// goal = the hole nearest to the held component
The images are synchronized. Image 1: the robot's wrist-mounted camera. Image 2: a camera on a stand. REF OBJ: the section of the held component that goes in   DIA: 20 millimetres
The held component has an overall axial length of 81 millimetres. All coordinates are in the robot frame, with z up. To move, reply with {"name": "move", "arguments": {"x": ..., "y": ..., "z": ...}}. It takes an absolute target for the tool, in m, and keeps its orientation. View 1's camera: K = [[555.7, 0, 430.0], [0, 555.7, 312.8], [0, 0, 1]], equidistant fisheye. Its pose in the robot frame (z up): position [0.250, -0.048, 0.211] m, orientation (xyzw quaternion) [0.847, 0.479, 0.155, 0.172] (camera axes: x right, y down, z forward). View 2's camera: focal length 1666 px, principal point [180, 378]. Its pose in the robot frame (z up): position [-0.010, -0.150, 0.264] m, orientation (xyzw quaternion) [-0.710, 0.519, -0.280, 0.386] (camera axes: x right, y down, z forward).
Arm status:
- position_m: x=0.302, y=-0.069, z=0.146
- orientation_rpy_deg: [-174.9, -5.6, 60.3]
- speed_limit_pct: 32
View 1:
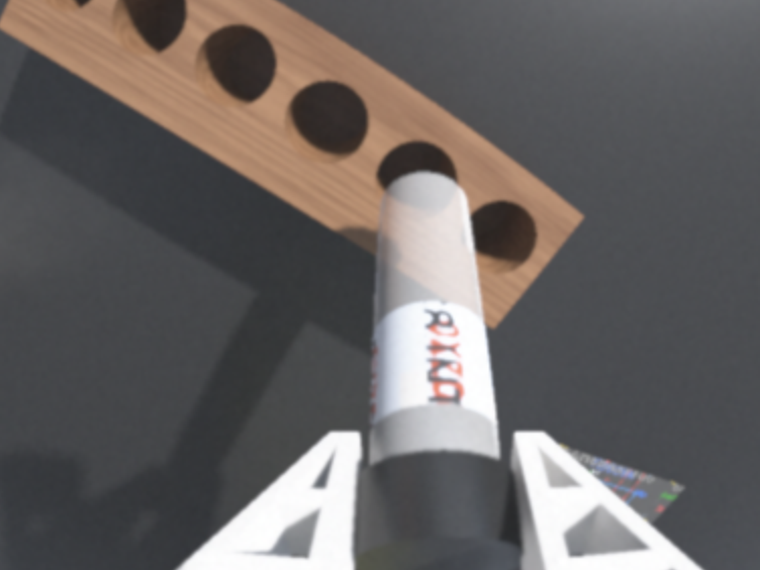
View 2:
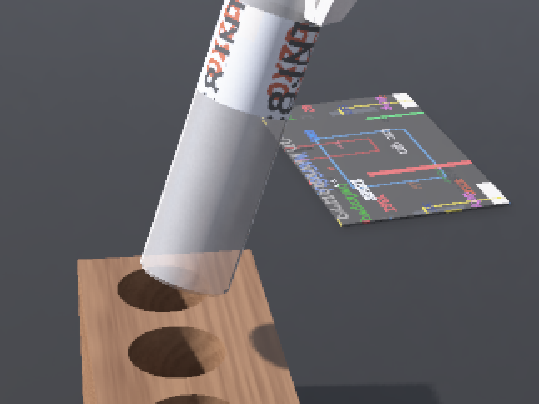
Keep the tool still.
{"name": "move", "arguments": {"x": 0.302, "y": -0.069, "z": 0.146}}
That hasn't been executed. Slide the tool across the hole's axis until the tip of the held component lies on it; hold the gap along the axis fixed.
{"name": "move", "arguments": {"x": 0.300, "y": -0.068, "z": 0.146}}
